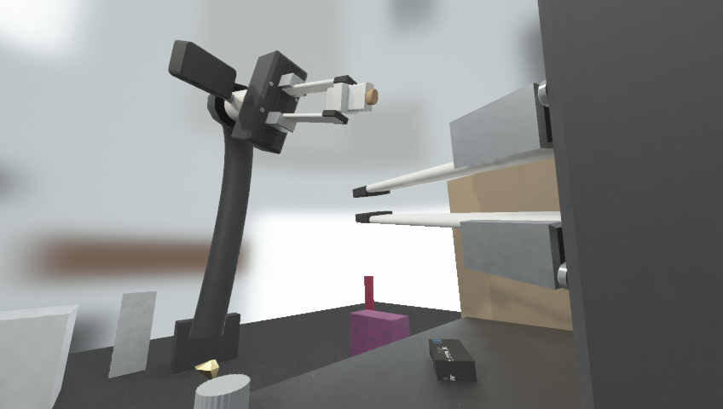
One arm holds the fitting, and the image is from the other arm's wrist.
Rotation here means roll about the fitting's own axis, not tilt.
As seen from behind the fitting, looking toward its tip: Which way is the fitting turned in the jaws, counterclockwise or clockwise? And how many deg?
clockwise, 19.7°
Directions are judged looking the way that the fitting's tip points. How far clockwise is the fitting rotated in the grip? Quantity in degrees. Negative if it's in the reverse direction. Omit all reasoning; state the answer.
19.7
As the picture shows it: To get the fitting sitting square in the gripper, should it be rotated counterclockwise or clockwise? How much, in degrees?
clockwise, 19.7°
